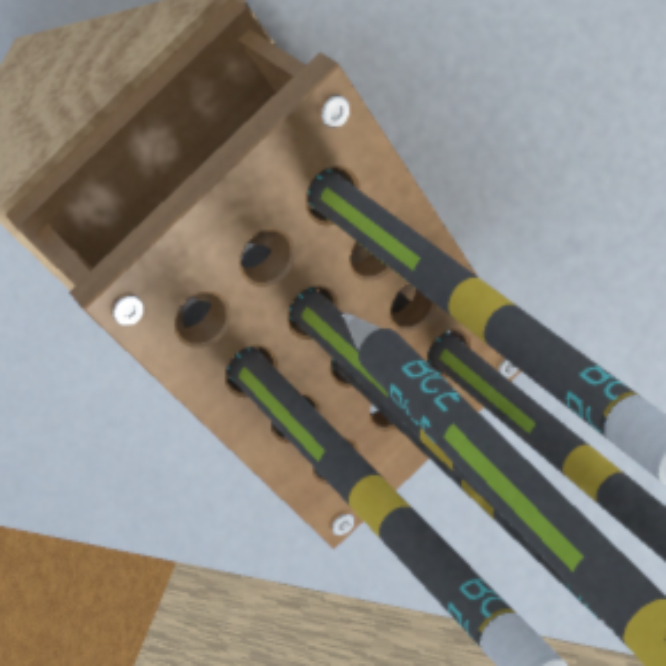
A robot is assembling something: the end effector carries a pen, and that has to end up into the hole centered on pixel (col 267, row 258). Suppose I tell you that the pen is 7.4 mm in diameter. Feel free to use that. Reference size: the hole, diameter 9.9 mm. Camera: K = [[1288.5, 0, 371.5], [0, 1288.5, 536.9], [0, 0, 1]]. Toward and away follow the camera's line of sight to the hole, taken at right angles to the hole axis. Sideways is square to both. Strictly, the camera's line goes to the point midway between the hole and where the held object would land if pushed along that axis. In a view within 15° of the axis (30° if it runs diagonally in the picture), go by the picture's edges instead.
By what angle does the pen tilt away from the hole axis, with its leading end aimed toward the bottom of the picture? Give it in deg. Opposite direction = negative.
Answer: -3
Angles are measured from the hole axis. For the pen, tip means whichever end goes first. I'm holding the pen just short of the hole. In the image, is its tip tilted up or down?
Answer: Up
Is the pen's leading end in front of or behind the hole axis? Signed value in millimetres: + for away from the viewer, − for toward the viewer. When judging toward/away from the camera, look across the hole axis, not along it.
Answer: -6
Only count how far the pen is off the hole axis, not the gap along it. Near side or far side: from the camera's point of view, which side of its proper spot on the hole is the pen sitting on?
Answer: Near side
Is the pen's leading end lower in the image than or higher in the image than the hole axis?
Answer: higher
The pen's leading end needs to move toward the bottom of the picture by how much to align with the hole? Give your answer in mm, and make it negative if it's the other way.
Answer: 2
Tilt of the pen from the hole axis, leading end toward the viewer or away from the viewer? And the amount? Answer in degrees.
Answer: 2° away
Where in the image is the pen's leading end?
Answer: (345,315)
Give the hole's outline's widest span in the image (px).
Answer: 55
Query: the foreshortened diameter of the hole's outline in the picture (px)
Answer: 45
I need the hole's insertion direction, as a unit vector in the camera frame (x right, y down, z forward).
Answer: [-0.50, -0.54, 0.68]
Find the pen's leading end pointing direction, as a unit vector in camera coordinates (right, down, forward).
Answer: [-0.45, -0.56, 0.70]
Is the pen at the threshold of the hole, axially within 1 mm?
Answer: no
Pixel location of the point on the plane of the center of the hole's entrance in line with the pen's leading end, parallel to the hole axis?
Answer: (252,233)
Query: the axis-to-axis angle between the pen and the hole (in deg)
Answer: 3
